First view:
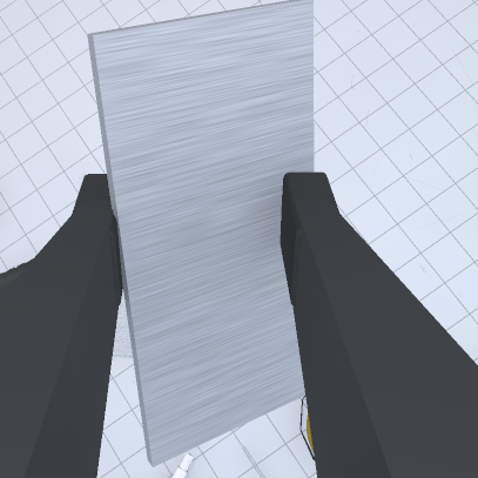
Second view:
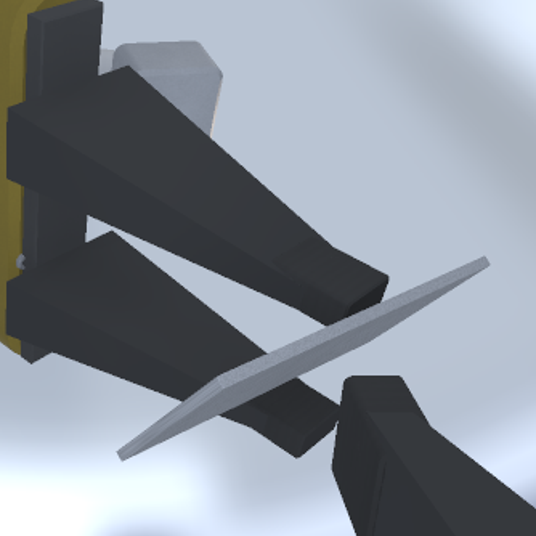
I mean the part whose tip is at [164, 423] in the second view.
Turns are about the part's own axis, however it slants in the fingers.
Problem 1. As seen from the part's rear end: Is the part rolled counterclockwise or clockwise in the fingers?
counterclockwise

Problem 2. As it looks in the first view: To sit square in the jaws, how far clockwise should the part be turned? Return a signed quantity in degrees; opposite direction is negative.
29.7

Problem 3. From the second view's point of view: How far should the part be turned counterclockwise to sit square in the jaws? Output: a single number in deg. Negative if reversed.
29.7

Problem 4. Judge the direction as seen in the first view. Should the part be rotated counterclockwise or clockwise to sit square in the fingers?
clockwise
